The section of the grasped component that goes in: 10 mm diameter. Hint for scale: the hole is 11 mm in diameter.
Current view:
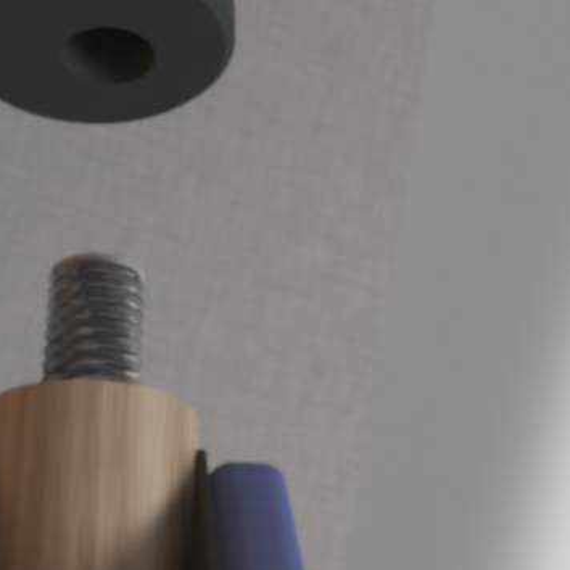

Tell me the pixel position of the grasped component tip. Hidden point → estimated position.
(96, 273)
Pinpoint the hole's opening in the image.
(108, 56)
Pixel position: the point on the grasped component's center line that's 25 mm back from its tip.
(84, 519)
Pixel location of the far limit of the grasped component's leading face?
(95, 293)
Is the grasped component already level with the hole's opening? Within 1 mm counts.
No
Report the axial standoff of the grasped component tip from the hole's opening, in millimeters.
28 mm
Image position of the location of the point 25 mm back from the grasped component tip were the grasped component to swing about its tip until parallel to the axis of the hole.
(84, 519)
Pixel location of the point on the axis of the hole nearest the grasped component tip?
(97, 273)
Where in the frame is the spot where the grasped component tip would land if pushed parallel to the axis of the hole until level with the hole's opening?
(108, 56)
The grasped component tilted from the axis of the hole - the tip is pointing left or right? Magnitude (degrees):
0°
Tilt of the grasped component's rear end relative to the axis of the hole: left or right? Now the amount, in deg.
0°
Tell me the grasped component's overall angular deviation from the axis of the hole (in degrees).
0°
